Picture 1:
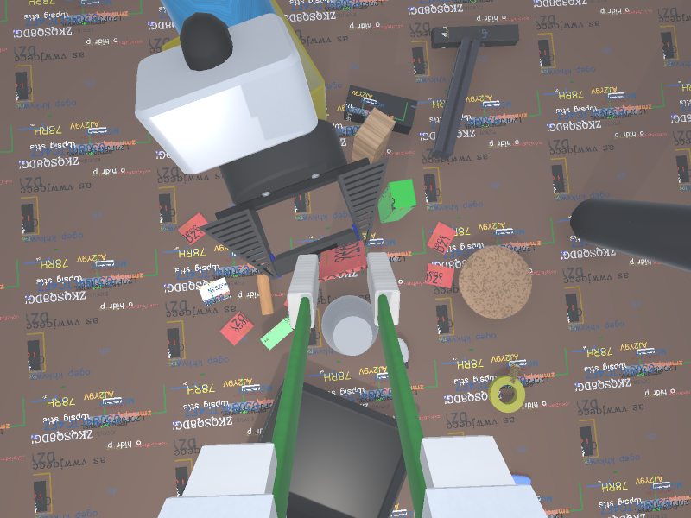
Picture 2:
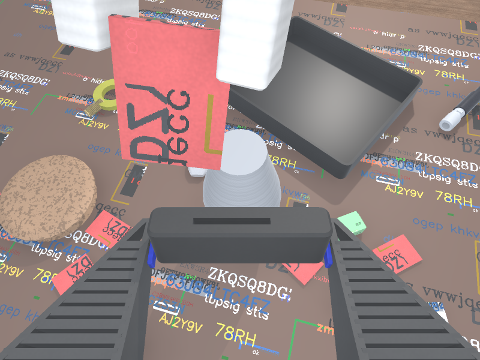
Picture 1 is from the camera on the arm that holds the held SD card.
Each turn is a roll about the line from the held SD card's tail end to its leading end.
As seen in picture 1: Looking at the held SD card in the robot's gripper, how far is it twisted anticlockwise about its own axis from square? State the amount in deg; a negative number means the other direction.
16.2
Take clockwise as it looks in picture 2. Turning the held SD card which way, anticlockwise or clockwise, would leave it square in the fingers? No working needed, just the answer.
Clockwise
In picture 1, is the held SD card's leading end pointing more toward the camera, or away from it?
Away
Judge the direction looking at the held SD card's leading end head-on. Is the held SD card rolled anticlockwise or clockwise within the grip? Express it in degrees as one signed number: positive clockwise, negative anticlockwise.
16.2
